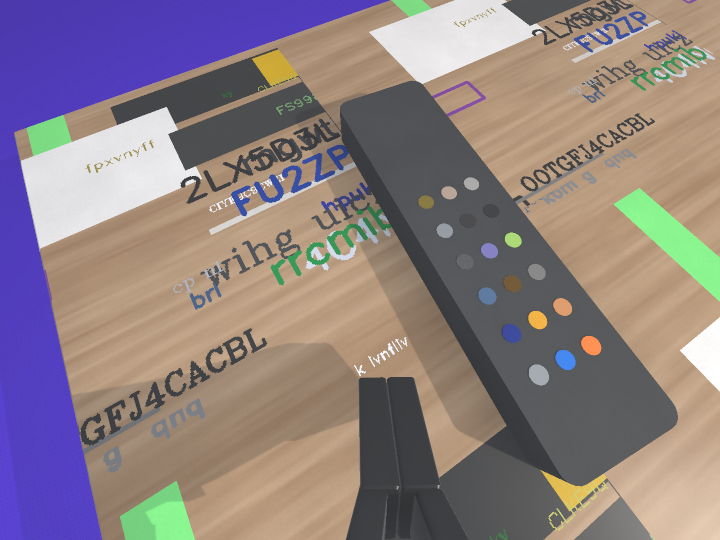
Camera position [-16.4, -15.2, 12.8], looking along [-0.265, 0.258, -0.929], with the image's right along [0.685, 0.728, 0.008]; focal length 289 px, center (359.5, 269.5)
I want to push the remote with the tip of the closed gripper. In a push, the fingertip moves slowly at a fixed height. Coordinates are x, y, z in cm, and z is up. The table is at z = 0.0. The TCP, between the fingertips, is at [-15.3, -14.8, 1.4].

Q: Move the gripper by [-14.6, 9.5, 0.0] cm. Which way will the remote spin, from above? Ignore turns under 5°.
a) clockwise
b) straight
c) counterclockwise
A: b
